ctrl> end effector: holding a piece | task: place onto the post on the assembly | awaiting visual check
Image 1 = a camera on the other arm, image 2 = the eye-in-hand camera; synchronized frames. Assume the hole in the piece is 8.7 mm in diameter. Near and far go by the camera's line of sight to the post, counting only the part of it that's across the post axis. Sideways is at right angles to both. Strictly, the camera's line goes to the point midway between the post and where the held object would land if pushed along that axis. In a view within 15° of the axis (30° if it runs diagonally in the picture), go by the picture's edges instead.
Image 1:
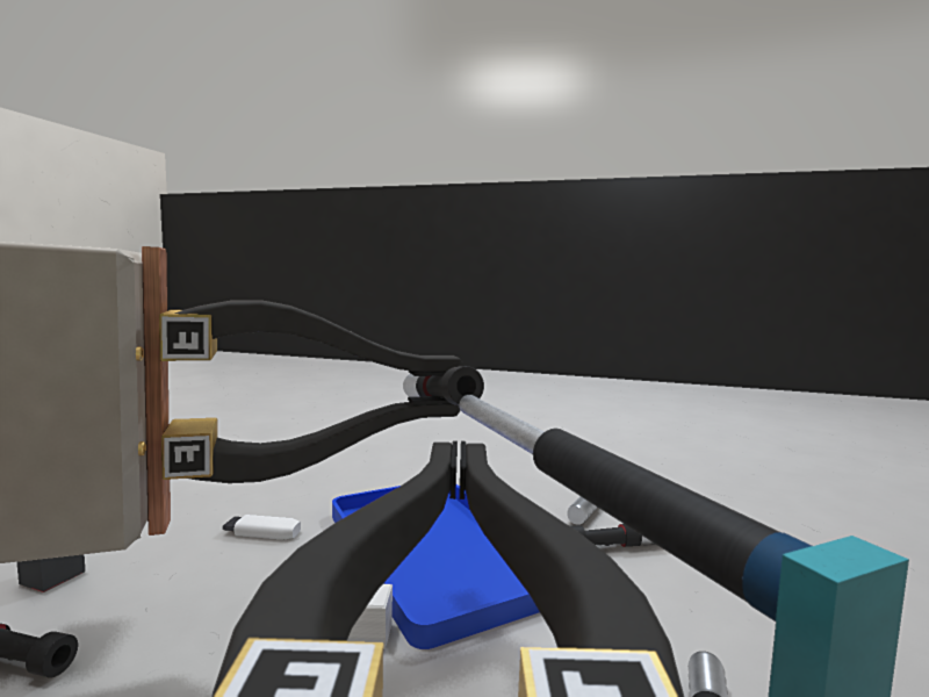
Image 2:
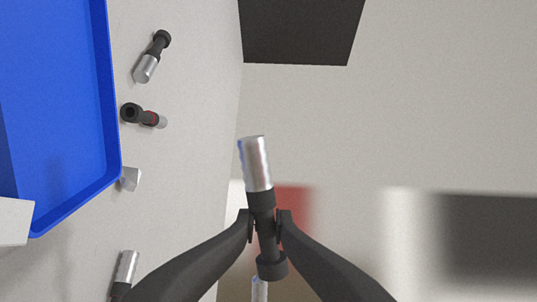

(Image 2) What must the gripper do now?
Swing the piece's tail end 10.9 degrees to the right, pivoting on its leading end. Shift the piece 7.0 mm to the left. Then slide it straight on.
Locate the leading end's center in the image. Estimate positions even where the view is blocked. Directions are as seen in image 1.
[466, 385]
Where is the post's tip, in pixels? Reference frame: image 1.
[466, 403]
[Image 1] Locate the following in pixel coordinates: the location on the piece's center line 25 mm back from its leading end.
[445, 385]
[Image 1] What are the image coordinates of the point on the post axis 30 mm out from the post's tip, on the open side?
[440, 389]
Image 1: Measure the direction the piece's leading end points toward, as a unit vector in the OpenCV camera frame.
[0.38, -0.06, -0.92]
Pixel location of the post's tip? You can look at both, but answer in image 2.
[260, 275]
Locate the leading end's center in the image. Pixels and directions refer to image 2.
[273, 273]
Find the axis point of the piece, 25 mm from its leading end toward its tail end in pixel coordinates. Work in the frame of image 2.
[266, 227]
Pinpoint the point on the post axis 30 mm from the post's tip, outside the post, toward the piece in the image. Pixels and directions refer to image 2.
[261, 221]
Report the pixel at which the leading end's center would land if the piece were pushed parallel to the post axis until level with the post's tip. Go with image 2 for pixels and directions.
[273, 275]
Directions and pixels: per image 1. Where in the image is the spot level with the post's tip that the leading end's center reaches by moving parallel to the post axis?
[468, 386]
